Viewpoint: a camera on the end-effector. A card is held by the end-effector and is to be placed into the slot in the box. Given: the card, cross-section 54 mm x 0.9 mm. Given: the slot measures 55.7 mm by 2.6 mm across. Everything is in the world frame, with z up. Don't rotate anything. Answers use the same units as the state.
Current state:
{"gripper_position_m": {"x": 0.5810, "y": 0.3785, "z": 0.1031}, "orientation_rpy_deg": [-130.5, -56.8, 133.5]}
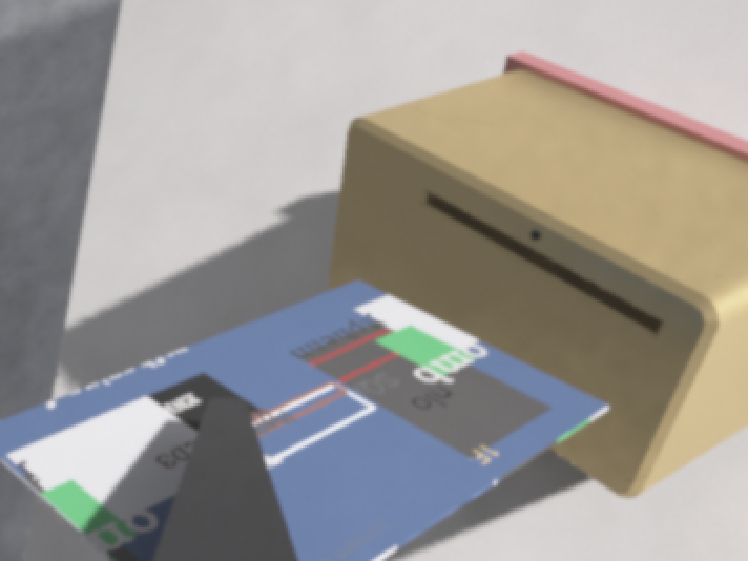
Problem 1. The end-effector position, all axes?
{"x": 0.5810, "y": 0.3785, "z": 0.1031}
